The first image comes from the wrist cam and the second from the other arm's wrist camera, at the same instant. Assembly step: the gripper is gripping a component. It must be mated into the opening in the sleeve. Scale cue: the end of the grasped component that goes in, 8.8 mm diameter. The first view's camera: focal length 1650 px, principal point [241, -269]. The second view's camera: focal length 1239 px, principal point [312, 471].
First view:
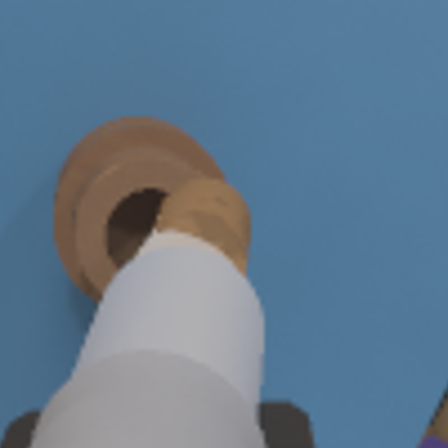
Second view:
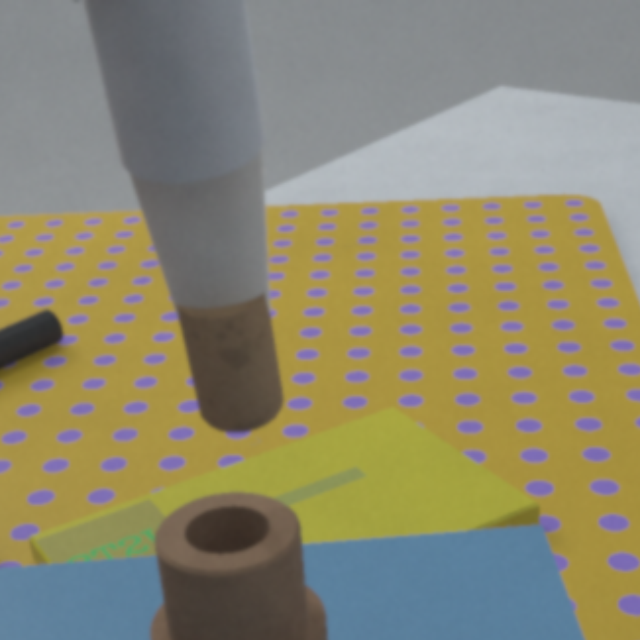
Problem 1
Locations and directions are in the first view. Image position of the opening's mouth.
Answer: [150, 235]

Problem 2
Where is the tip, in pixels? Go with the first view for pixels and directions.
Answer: [204, 224]

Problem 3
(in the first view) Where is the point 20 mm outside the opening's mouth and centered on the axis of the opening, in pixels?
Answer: [161, 264]

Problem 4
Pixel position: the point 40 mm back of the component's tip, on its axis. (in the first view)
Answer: [168, 381]

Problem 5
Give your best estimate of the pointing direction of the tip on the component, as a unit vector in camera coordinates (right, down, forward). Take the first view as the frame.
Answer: [0.04, 0.03, 1.00]

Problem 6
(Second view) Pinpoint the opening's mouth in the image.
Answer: [227, 529]

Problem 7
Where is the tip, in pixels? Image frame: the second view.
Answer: [242, 406]

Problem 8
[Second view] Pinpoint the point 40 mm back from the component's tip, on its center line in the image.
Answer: [170, 28]

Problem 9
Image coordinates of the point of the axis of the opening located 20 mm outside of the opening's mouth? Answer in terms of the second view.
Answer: [206, 357]

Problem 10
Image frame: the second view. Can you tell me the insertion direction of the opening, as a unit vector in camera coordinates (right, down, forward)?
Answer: [0.06, 0.85, 0.52]

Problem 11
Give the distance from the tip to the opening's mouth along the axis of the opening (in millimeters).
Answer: 12.1 mm

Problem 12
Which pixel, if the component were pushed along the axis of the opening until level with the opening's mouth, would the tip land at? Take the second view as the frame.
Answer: [252, 505]

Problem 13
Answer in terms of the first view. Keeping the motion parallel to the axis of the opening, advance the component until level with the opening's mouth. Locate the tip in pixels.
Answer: [194, 209]

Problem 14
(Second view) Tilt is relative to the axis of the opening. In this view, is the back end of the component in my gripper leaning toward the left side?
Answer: Yes

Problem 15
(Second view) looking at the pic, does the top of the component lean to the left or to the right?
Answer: left

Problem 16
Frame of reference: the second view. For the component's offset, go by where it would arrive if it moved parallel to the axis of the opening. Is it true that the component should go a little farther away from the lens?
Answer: No

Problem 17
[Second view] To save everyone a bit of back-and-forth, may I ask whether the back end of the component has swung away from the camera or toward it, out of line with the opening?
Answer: Toward

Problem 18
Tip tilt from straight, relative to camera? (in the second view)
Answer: 11° away from the camera.

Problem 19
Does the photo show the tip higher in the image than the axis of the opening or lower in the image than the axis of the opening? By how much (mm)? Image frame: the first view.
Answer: Higher, 2.5 mm

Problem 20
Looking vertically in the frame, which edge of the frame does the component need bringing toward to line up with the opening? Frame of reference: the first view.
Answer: The bottom edge
